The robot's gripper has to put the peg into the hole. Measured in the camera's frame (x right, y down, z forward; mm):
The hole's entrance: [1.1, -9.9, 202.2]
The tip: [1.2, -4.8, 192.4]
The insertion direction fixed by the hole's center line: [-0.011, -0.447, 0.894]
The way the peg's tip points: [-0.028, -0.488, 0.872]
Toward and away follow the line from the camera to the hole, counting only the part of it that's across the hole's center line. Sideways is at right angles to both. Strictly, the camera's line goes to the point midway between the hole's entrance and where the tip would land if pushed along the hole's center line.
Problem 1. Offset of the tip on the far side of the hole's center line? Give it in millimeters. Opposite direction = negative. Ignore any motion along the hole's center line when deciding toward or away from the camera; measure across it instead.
0
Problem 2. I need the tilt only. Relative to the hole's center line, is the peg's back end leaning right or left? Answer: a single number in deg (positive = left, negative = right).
-1
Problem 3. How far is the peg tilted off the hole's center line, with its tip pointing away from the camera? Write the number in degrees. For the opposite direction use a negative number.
-3
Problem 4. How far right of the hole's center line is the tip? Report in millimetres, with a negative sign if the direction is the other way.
0
